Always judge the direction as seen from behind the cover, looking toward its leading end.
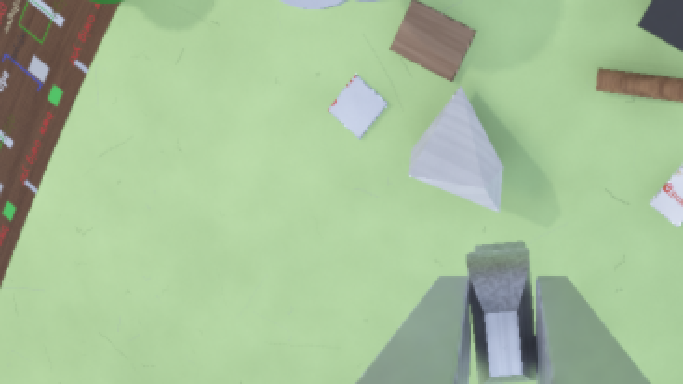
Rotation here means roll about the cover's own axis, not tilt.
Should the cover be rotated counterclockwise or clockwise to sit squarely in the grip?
Clockwise
